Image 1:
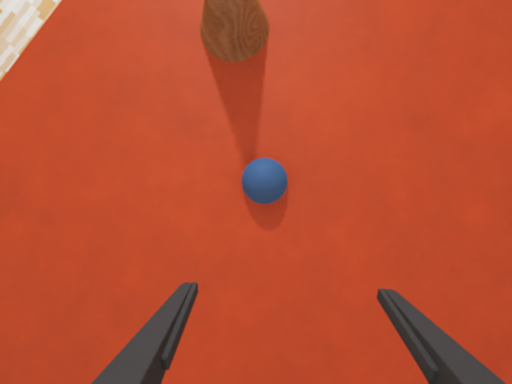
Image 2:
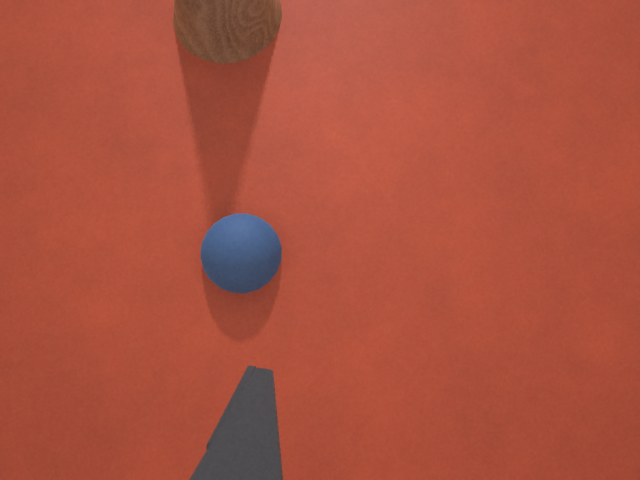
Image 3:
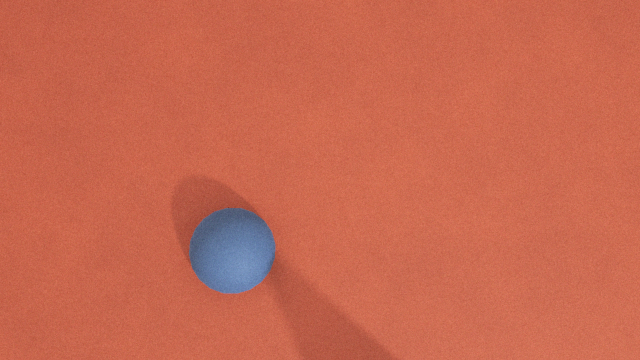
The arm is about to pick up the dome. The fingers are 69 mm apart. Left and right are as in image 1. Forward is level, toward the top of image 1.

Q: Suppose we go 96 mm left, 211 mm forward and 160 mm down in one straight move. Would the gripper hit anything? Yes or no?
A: Yes
